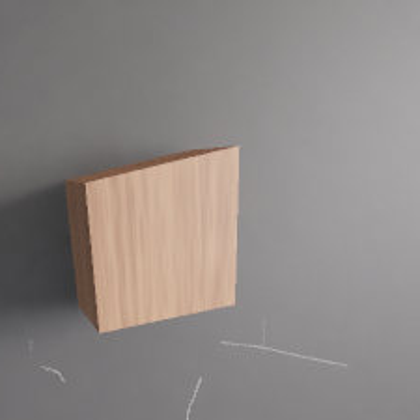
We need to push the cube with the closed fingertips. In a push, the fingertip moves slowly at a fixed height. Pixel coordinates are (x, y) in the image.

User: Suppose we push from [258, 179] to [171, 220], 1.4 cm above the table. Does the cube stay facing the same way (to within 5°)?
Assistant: Yes.
